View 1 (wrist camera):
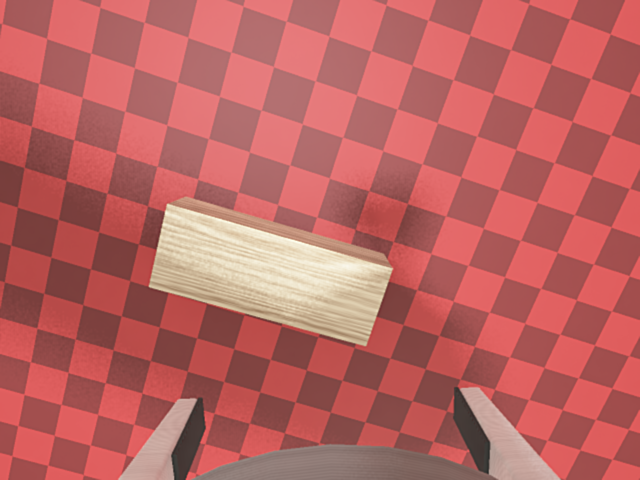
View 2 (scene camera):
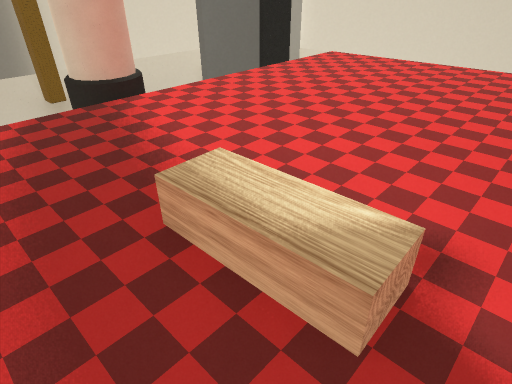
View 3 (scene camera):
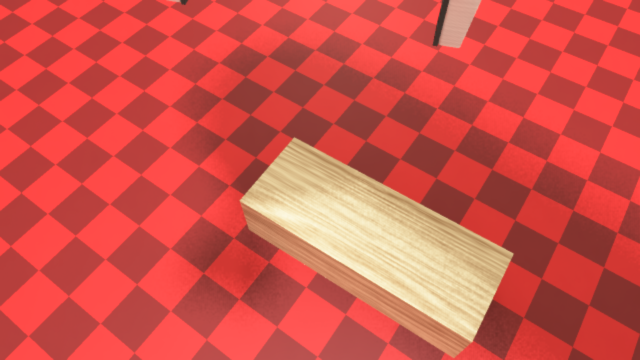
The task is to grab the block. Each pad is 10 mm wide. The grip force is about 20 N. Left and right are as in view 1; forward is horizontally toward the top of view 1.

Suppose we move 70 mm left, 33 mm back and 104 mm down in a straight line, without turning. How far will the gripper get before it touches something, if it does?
All the way
